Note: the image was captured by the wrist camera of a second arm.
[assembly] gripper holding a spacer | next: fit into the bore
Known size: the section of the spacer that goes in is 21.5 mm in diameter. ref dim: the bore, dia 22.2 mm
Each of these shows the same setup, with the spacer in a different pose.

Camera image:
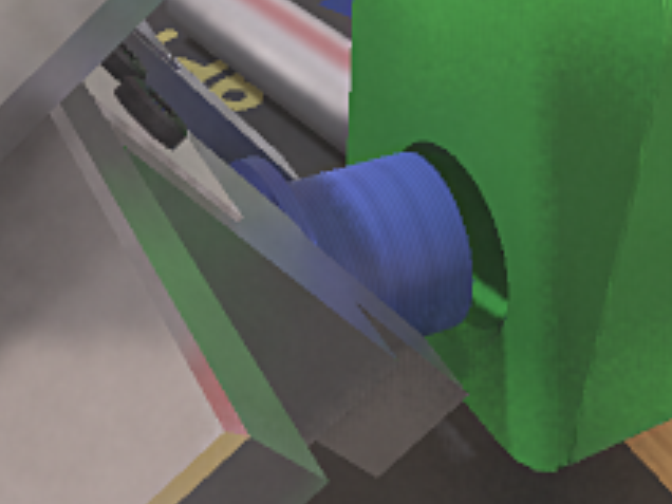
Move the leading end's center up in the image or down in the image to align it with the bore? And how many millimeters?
1.5 mm down
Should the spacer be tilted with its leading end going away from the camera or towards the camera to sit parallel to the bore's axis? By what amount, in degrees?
1.9° away
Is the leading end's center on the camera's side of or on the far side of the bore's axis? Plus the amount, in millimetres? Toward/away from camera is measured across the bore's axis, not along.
1.5 mm to the camera's side
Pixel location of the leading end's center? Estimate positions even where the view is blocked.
[425, 240]
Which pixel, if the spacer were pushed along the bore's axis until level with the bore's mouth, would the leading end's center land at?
[446, 233]
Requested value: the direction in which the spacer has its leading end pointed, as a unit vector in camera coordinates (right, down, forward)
[0.89, -0.28, 0.37]

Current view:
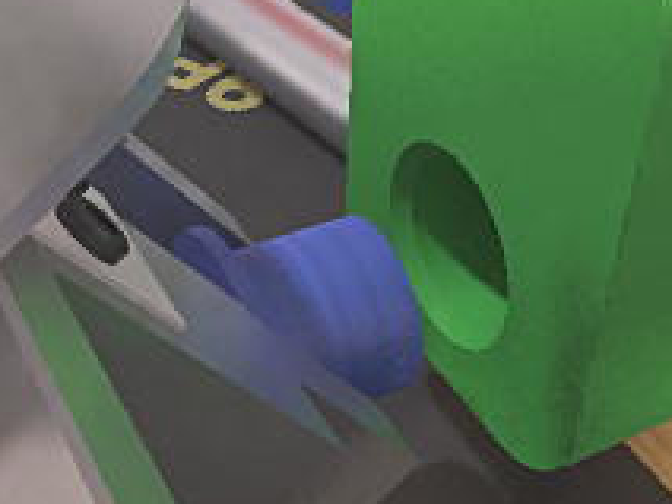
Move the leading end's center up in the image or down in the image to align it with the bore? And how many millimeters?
3.6 mm up
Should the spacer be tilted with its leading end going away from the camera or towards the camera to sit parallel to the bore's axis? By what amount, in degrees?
0.0°
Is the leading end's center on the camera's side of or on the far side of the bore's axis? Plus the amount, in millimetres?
2.9 mm to the far side
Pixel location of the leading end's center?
[375, 301]
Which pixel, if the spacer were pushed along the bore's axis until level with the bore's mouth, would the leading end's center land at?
[444, 278]
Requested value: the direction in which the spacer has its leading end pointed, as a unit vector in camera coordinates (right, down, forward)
[0.87, -0.29, 0.40]

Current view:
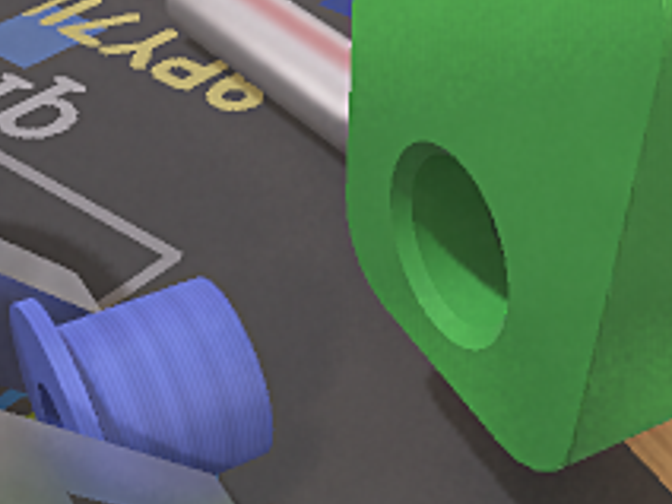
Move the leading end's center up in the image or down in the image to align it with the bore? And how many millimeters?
5.1 mm up
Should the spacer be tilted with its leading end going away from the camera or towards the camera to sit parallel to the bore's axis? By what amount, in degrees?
0.5° towards
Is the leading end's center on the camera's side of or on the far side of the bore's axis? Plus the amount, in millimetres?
4.5 mm to the far side
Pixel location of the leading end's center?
[229, 366]
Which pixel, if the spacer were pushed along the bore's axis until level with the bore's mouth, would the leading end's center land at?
[442, 291]
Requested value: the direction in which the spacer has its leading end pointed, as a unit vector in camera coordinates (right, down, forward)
[0.85, -0.32, 0.41]

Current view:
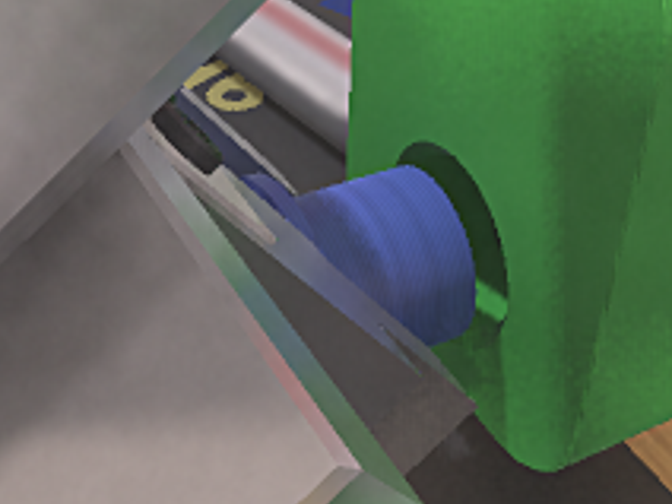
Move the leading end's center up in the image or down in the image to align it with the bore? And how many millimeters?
0.0 mm
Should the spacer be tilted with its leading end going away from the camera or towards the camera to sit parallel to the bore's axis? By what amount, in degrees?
0.2° towards
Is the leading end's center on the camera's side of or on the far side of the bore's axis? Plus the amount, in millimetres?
0.1 mm to the camera's side
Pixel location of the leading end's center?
[425, 253]
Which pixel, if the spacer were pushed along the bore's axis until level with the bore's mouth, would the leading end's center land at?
[445, 246]
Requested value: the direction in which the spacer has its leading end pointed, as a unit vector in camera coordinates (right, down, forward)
[0.87, -0.29, 0.41]

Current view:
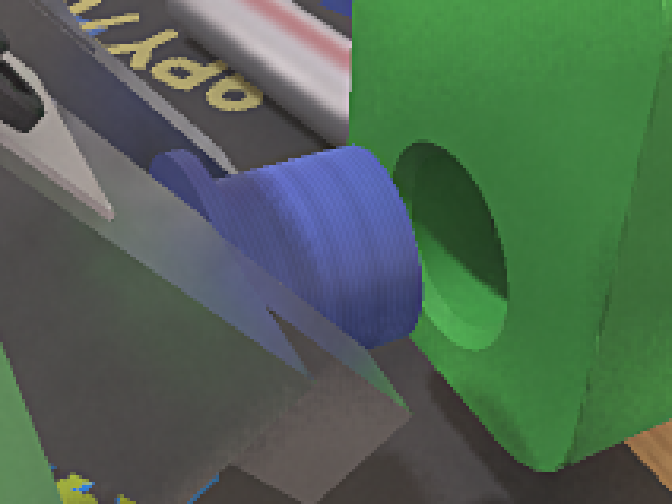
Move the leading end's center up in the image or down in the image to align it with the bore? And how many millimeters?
3.0 mm down
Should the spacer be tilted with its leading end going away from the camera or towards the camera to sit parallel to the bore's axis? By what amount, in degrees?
1.6° away
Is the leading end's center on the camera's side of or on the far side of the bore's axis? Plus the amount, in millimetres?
10.0 mm to the camera's side
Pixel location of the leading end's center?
[373, 242]
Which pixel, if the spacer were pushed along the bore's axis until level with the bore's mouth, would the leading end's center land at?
[476, 209]
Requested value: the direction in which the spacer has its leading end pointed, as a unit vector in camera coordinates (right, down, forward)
[0.88, -0.27, 0.38]

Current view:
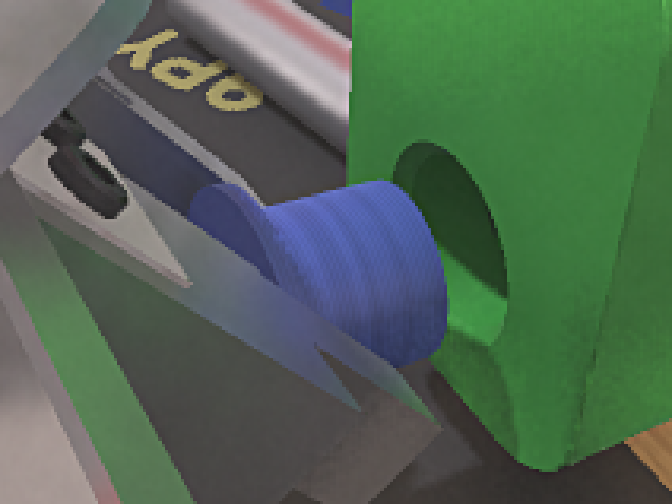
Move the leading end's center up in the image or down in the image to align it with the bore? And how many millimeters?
0.8 mm up
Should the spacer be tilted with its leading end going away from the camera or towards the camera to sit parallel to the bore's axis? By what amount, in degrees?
1.9° towards
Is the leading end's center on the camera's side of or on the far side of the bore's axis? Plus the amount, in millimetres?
1.8 mm to the camera's side
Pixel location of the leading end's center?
[397, 270]
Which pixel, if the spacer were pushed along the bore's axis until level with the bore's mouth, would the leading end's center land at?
[454, 251]
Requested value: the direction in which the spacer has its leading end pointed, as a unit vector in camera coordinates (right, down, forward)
[0.86, -0.26, 0.43]

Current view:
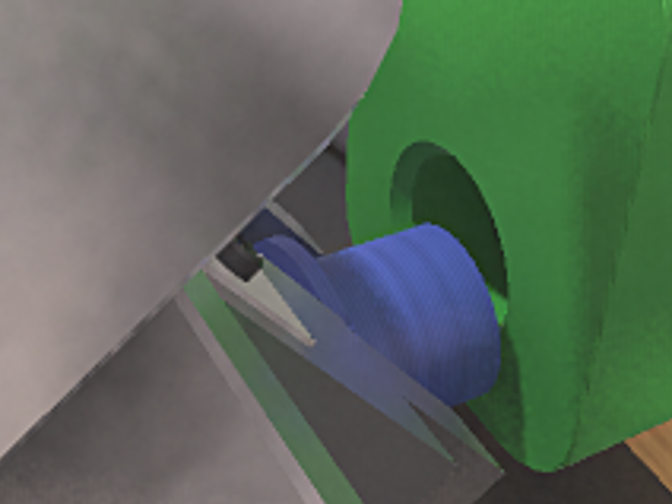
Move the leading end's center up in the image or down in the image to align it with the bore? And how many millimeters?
7.4 mm up
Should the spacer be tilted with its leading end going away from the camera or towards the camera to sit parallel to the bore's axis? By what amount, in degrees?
0.0°
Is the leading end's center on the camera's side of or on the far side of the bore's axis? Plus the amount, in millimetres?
0.2 mm to the camera's side
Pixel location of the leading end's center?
[448, 310]
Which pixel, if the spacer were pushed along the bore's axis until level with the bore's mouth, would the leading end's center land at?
[465, 304]
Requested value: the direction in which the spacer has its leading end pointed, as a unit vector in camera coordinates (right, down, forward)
[0.87, -0.29, 0.40]

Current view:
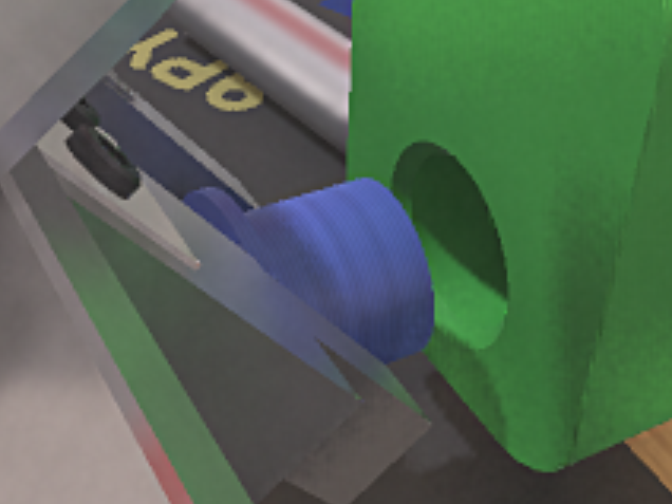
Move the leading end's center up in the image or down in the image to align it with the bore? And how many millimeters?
0.0 mm
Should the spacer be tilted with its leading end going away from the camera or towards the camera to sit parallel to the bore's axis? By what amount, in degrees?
0.0°
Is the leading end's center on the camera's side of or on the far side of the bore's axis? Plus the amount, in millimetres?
0.0 mm
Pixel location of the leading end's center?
[386, 266]
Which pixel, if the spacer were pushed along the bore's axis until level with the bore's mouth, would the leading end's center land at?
[445, 246]
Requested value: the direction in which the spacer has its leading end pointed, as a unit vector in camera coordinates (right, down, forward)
[0.87, -0.29, 0.40]
